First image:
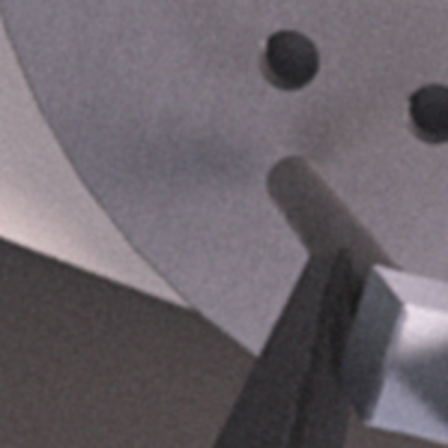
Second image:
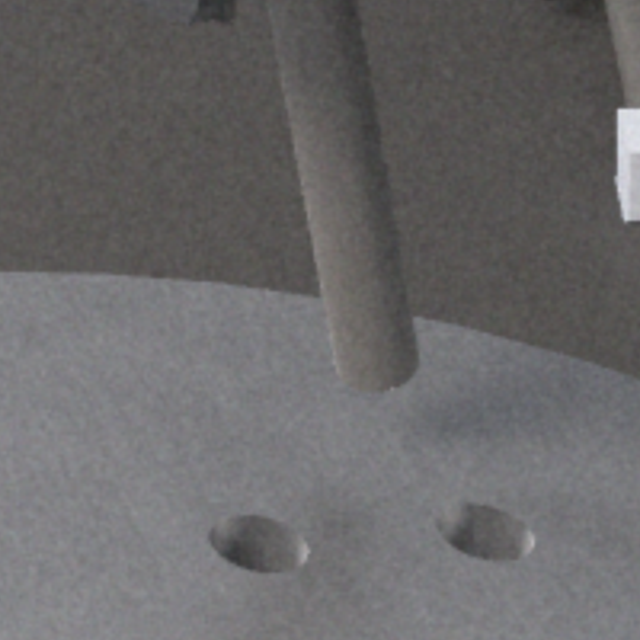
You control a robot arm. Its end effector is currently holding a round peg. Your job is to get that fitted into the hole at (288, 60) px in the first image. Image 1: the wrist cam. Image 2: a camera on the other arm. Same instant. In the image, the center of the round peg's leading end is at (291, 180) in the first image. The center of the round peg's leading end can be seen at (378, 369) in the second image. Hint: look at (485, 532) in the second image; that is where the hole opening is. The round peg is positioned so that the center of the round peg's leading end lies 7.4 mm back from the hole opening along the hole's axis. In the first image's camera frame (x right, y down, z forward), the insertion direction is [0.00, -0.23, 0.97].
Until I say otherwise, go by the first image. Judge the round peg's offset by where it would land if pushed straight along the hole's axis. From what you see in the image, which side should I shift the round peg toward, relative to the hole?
The left
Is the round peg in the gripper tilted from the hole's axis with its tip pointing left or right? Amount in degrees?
left, 21°
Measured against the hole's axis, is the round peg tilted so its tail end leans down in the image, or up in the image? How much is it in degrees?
down, 2°
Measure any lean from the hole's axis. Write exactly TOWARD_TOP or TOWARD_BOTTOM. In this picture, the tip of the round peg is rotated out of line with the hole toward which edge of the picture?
TOWARD_TOP
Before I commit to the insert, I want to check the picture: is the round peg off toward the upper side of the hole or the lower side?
It's off toward the lower side in the picture.
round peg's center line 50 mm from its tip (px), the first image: (418, 346)
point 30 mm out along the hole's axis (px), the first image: (241, 117)
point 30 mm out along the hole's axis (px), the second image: (560, 184)
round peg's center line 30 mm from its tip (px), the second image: (324, 64)
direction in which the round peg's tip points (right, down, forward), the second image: [0.21, 0.84, 0.51]
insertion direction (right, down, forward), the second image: [-0.12, 0.93, 0.36]
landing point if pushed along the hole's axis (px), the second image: (362, 450)
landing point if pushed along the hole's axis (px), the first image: (301, 164)
